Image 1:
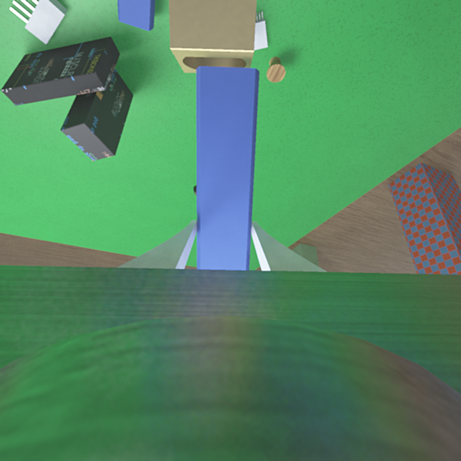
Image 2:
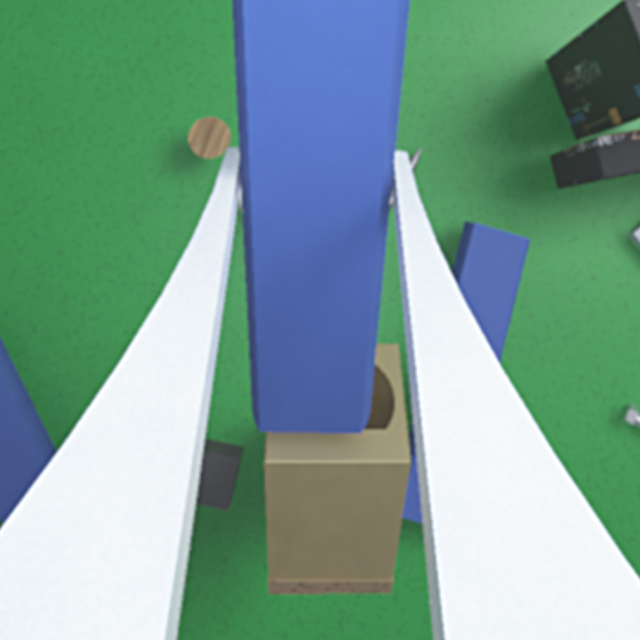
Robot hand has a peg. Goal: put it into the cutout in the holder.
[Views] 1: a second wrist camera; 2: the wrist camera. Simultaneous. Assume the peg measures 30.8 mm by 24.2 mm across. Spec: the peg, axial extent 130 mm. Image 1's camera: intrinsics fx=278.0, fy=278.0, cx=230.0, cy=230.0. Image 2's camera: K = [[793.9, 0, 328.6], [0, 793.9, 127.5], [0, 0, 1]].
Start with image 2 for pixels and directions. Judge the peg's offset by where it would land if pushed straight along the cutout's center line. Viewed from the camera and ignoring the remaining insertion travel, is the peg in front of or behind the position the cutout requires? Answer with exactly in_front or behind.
in_front
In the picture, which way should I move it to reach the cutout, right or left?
right
